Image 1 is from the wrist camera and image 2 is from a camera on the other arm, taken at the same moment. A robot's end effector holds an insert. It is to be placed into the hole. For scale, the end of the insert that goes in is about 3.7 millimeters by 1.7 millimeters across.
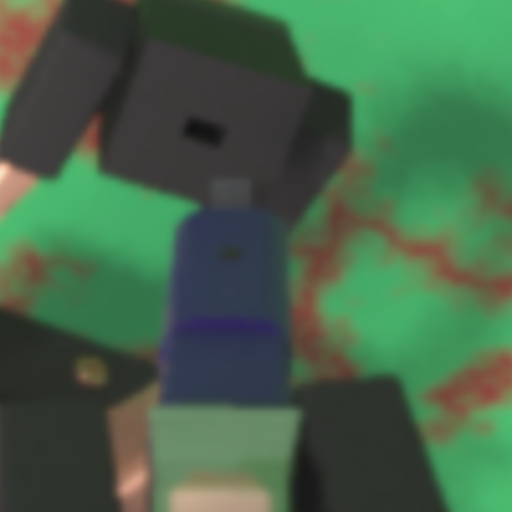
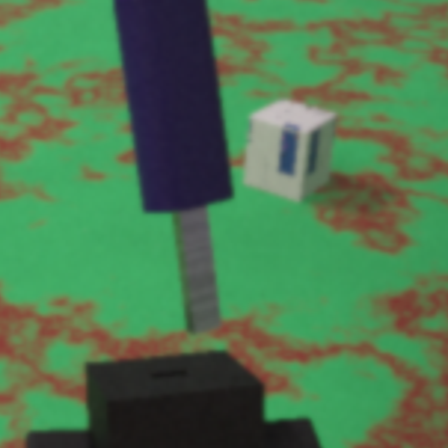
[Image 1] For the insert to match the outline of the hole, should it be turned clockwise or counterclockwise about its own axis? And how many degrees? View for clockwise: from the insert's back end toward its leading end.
Unclear from this view: somewhere between 25.0 degrees clockwise and 6.0 degrees counterclockwise. A closer look or another angle would help.

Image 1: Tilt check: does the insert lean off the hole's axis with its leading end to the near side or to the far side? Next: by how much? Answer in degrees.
far side, 2.8 degrees

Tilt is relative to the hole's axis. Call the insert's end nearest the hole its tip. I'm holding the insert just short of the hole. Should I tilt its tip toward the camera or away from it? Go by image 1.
Toward the camera.

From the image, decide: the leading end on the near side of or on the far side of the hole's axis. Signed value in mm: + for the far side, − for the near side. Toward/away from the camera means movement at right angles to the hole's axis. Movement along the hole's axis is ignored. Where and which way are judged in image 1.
4.0

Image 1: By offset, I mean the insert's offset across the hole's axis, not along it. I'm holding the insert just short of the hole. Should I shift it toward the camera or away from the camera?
I should shift it toward the camera.
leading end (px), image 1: (231, 186)
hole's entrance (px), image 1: (205, 132)
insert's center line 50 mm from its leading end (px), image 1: (222, 444)
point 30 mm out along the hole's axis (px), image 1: (227, 263)
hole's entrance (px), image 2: (170, 373)
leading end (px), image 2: (204, 329)
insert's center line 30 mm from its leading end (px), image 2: (168, 61)
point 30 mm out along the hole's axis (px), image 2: (160, 110)
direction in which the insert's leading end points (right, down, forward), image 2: [0.15, 0.99, 0.04]
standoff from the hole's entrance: 5.5 mm
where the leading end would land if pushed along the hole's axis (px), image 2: (205, 376)
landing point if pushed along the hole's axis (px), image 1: (227, 165)
